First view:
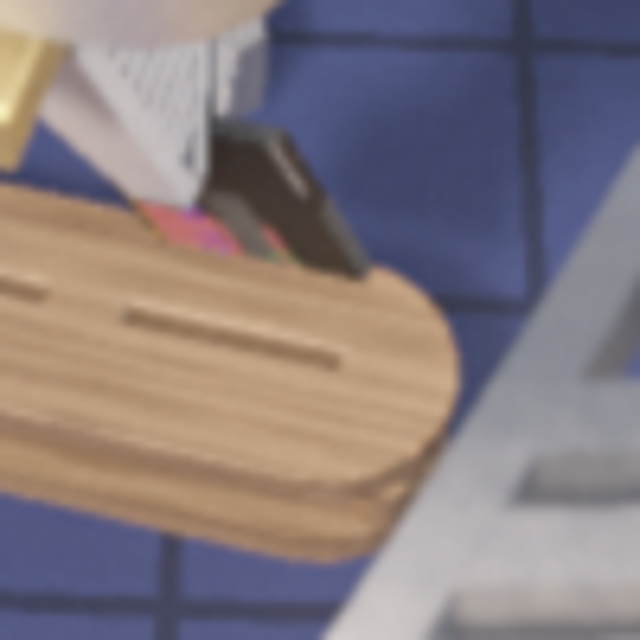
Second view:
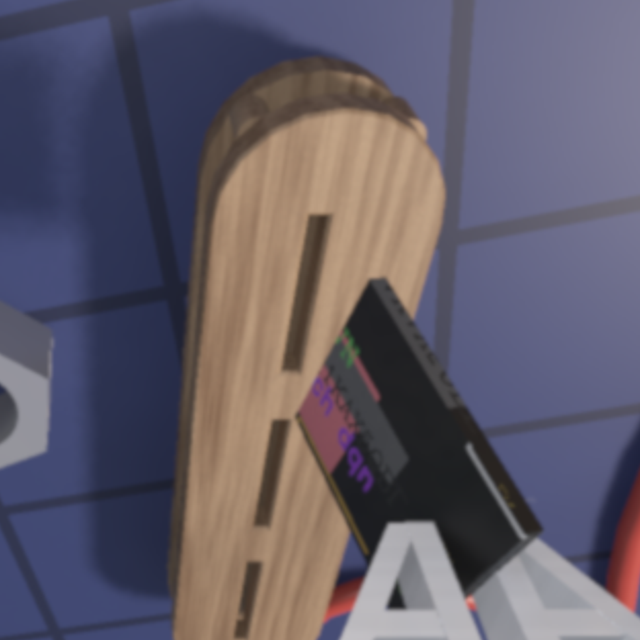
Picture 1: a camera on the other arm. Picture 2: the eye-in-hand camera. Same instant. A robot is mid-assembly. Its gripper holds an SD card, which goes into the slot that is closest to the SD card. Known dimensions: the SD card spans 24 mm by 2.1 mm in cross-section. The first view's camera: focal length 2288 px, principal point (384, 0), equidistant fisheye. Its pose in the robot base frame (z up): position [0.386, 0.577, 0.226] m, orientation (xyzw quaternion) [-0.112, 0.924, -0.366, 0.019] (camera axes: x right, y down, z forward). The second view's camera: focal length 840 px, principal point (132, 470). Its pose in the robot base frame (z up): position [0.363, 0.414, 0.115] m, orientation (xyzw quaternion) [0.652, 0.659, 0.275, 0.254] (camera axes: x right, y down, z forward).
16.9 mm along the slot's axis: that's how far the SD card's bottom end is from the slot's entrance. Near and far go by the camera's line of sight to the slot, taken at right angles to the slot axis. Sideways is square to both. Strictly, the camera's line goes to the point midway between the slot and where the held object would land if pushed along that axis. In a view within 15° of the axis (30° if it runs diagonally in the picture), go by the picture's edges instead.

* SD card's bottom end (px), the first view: (263, 252)
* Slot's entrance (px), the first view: (231, 334)
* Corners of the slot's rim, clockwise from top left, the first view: (128, 301), (343, 349), (337, 367), (121, 319)
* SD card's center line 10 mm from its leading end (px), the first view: (234, 212)
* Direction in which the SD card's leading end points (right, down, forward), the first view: [0.24, 0.49, 0.84]
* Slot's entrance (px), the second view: (303, 300)
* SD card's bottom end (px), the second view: (335, 352)
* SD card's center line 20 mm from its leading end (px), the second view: (412, 493)
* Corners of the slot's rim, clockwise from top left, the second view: (309, 216), (329, 216), (298, 372), (281, 372)
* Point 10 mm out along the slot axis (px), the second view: (316, 343)
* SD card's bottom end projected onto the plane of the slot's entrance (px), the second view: (309, 277)
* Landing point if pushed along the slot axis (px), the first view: (262, 343)
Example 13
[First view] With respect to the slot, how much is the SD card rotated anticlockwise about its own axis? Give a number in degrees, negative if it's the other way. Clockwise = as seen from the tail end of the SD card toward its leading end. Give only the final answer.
-6.9
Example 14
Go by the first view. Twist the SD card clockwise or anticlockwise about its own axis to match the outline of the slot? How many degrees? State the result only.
Anticlockwise, 6.9 deg
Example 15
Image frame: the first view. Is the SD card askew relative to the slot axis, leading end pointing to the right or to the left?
Right
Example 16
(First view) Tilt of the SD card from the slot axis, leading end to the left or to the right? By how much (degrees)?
Right, 17.1 deg
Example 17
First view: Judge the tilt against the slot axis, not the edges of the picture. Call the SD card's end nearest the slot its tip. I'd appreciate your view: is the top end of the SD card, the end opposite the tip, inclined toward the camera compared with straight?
Yes
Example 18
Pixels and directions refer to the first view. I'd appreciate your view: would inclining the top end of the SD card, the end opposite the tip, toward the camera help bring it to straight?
No
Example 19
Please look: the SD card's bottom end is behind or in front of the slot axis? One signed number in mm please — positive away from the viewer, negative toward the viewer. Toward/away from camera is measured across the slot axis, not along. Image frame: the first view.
-1
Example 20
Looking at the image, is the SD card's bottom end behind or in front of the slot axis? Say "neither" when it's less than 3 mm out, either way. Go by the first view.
neither
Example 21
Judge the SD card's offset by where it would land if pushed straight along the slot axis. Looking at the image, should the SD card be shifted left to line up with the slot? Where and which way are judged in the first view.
Yes
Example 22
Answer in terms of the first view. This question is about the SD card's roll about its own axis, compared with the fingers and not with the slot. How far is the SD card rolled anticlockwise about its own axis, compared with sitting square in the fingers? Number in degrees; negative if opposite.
-8.8
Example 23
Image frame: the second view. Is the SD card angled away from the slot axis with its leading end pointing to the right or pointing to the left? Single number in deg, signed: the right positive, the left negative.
-8.6
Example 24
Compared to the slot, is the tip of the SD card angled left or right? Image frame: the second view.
Left.
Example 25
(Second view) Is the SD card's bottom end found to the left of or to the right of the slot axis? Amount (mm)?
Right, 2 mm
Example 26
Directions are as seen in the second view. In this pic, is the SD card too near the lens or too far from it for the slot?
Too near
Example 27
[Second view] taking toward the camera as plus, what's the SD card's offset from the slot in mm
+3 mm
